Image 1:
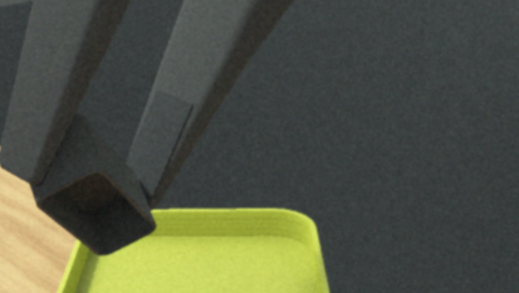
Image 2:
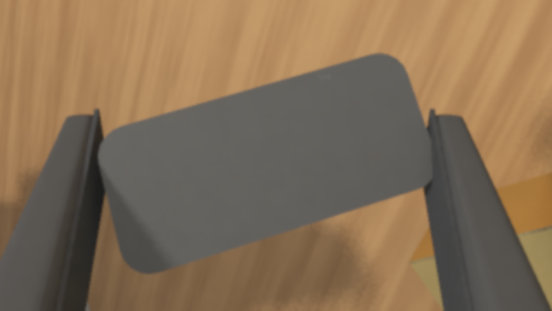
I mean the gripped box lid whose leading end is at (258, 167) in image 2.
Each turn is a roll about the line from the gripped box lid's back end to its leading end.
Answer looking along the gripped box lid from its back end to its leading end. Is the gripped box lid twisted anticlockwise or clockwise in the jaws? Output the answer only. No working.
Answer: anticlockwise
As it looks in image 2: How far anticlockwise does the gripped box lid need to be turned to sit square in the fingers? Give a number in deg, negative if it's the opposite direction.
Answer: -17
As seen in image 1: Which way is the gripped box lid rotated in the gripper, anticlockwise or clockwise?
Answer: clockwise
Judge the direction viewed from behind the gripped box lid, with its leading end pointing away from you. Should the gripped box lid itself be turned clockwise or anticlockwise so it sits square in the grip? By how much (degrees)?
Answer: clockwise, 17°
